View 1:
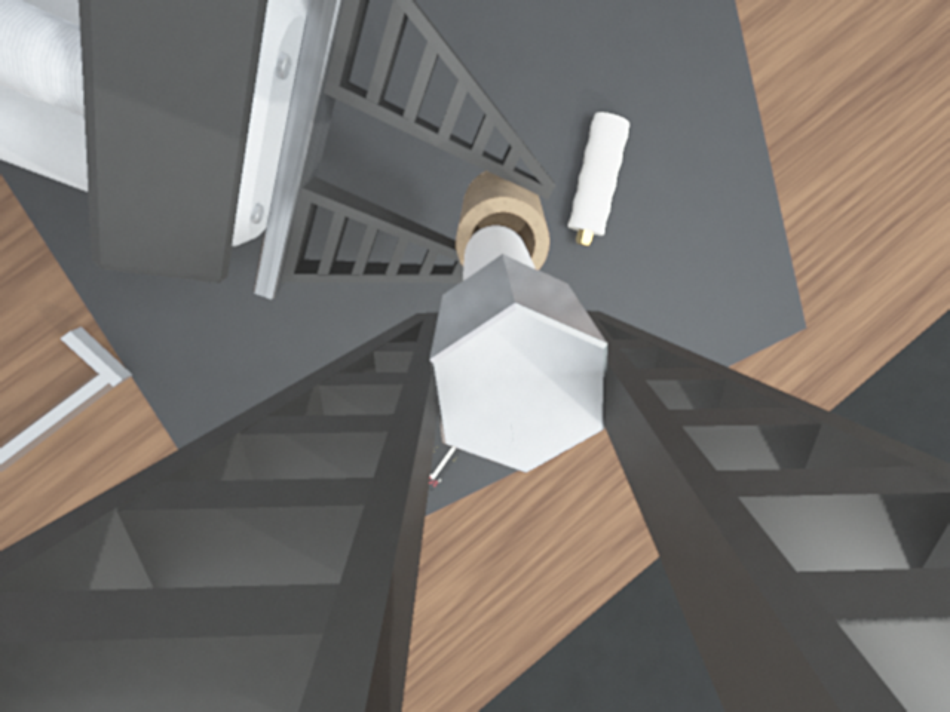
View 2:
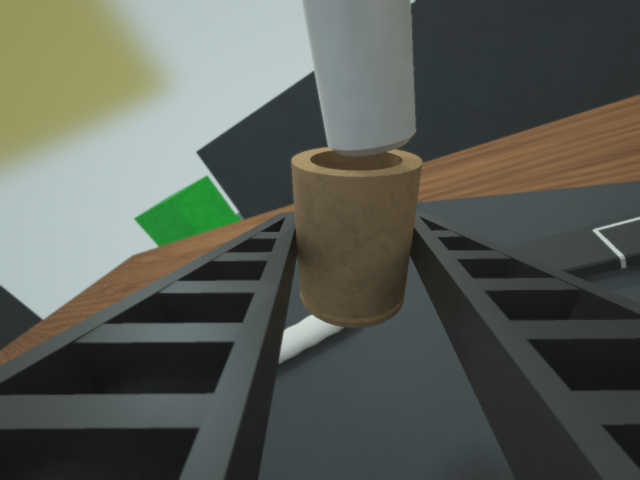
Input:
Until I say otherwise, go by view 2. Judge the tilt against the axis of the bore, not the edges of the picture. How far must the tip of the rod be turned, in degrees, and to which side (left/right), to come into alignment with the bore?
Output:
10 degrees, left

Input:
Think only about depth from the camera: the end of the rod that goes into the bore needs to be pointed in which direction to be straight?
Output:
Toward the camera

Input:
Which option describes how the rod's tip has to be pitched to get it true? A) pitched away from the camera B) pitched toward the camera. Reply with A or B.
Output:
B

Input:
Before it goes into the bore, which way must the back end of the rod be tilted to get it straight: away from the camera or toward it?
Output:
The back end must be tilted 3° away from the camera.

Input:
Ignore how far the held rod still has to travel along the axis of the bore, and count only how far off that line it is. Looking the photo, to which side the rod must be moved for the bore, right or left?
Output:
Left

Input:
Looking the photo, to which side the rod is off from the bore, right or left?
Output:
Right

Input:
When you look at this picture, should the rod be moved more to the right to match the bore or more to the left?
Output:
left
